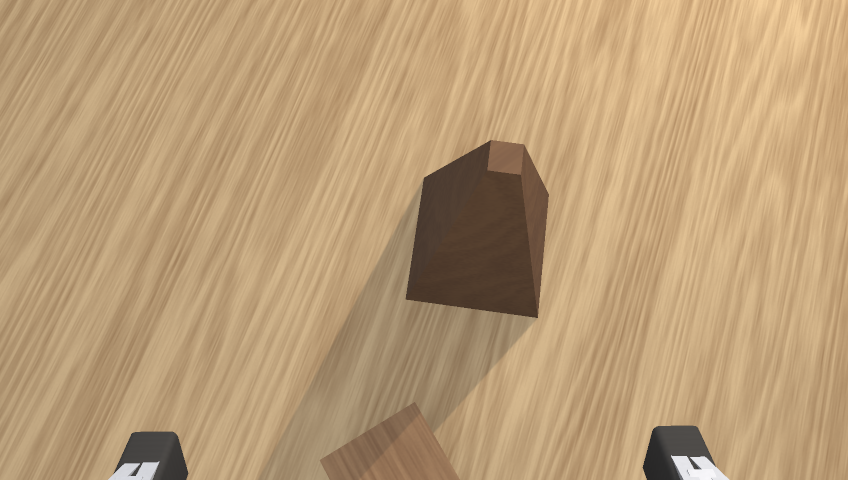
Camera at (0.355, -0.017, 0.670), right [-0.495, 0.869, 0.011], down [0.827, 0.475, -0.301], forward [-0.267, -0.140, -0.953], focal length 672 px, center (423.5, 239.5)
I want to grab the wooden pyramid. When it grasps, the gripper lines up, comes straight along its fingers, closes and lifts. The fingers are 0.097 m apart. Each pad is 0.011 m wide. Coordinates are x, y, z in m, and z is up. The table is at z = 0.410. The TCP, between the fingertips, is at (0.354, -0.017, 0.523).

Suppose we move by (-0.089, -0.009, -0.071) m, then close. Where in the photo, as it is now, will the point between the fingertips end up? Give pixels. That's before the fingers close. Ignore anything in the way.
(521, 203)

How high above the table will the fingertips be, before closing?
0.041 m

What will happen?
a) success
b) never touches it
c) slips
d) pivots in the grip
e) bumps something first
a
